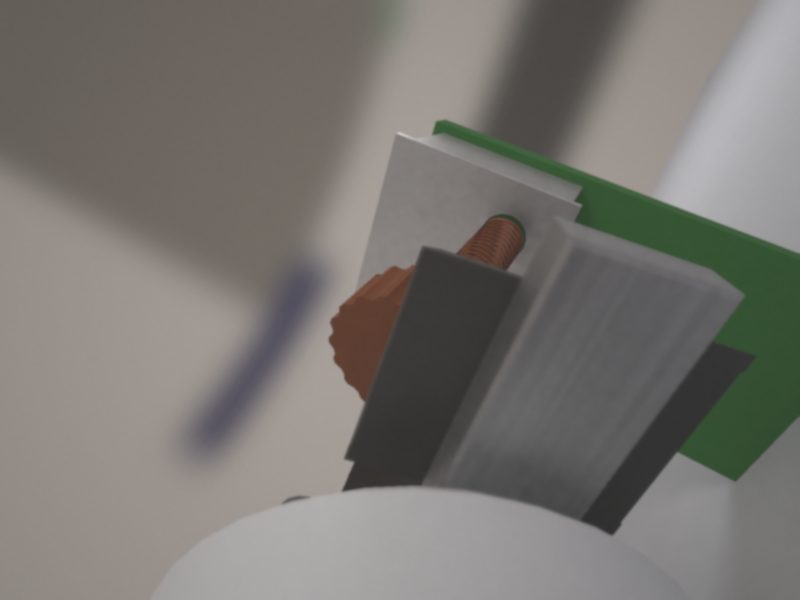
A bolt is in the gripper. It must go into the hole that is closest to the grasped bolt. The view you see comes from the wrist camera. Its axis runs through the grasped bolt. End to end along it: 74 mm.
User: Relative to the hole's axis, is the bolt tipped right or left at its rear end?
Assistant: left
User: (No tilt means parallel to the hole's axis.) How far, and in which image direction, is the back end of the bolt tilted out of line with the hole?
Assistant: 4.0° to the left
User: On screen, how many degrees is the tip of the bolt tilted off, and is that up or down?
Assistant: 9.7°, up
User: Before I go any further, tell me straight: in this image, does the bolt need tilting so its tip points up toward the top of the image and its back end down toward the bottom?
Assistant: No
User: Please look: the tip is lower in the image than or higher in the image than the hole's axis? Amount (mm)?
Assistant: higher, 1.0 mm
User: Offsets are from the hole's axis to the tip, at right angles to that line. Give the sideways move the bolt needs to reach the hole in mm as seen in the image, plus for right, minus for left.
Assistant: -0.8 mm
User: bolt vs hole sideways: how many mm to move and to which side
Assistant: 0.8 mm, left
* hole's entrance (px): (502, 236)
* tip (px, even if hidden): (501, 238)
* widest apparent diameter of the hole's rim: 46 px
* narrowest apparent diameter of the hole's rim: 44 px
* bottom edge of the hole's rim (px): (500, 258)
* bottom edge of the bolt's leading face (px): (501, 257)
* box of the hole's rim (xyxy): [480, 214, 526, 259]
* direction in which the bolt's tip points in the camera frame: [0.49, -0.50, 0.71]
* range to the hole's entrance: 17.6 cm
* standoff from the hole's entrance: 5.0 mm
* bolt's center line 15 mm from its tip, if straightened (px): (489, 250)
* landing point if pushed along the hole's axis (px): (505, 234)
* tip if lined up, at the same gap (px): (499, 240)
